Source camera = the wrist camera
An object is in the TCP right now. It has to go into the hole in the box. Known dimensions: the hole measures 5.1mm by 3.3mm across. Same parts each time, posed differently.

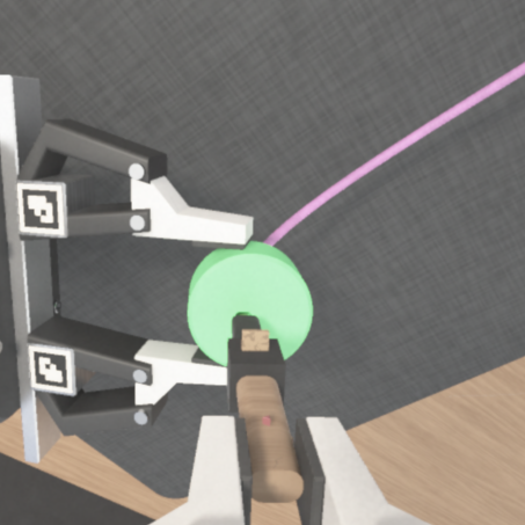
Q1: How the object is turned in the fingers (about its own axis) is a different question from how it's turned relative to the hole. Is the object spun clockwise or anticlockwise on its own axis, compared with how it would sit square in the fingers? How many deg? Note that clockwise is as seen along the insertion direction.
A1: 0.0°
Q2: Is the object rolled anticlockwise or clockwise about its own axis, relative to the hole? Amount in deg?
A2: 0.0°

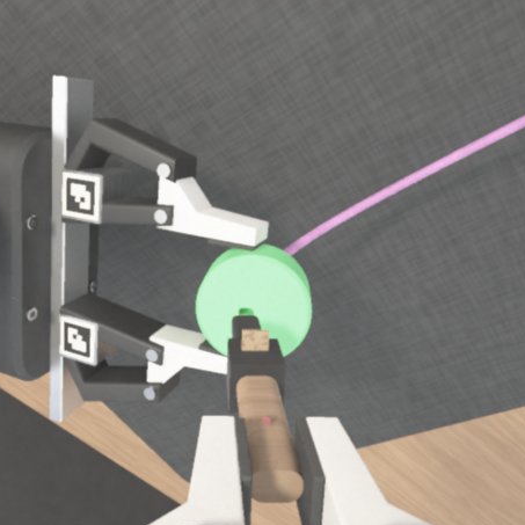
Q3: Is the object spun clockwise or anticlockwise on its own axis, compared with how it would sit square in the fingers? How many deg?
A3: 0.0°
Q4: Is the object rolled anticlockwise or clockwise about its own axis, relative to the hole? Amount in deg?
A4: Anticlockwise, 4.0°

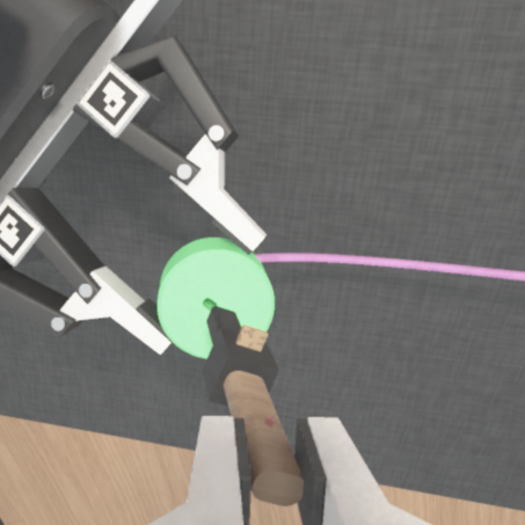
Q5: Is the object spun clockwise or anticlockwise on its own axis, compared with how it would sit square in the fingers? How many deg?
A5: Clockwise, 20.7°
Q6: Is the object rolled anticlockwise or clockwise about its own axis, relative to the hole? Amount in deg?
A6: Anticlockwise, 18.8°

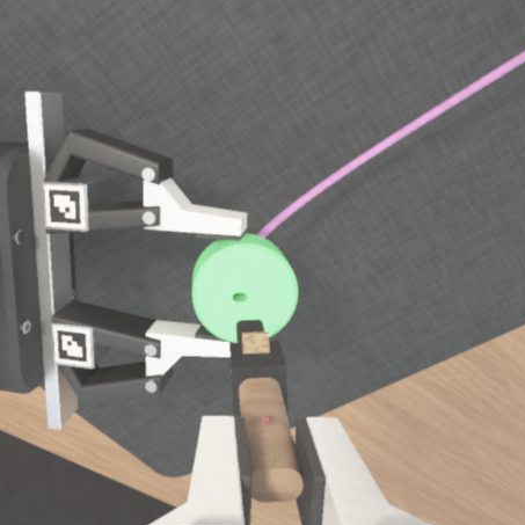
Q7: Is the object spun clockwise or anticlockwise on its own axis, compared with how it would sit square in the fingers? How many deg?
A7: Anticlockwise, 4.3°
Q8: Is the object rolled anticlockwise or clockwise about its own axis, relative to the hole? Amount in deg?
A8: Anticlockwise, 4.3°

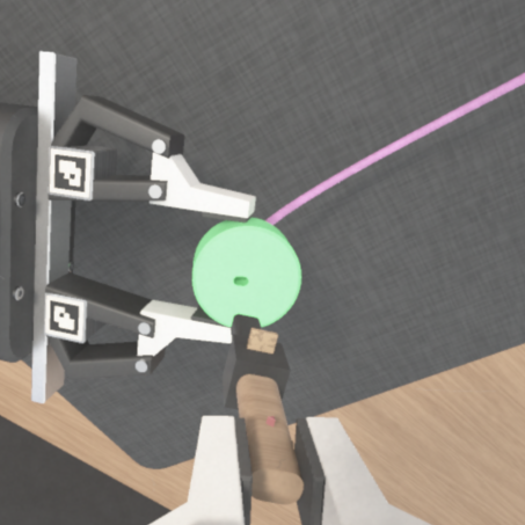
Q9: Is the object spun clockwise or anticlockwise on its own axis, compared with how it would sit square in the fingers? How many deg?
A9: Clockwise, 11.3°
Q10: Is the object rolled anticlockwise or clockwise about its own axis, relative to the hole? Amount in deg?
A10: Clockwise, 6.3°

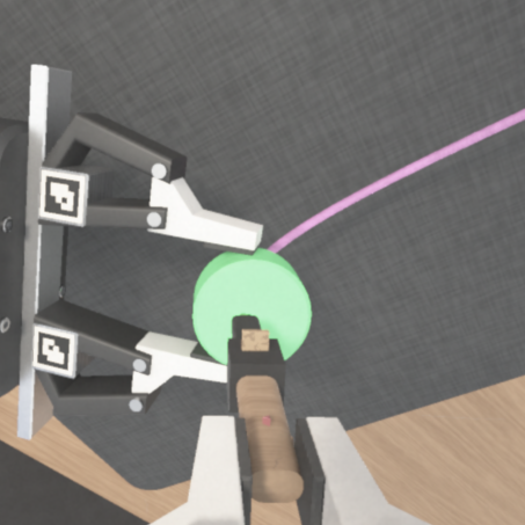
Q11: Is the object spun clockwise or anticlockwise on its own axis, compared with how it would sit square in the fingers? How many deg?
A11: 0.0°
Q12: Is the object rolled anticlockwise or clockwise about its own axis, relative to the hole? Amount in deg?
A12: Anticlockwise, 6.1°
